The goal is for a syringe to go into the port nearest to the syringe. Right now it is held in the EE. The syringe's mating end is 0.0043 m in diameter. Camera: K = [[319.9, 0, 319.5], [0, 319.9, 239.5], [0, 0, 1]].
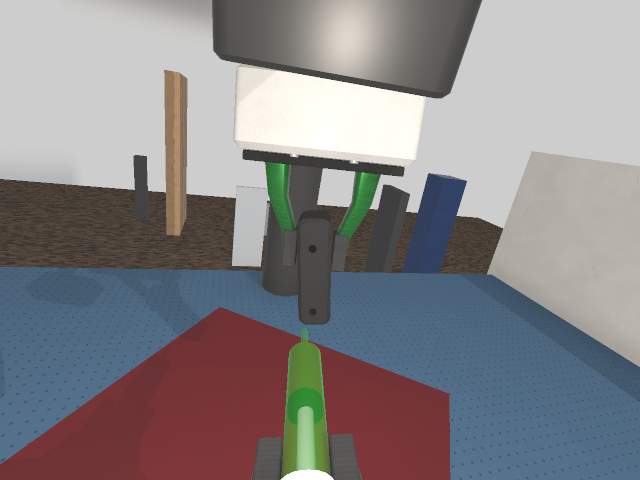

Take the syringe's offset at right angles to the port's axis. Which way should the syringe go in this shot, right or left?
It should go right.
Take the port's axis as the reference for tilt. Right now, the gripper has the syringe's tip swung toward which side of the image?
Left
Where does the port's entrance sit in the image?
(312, 311)
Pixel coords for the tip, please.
(304, 330)
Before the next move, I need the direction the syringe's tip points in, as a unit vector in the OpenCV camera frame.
[-0.05, -0.30, 0.95]
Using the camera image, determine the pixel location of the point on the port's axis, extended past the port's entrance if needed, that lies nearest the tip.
(311, 330)
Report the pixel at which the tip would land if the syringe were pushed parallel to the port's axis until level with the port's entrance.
(306, 312)
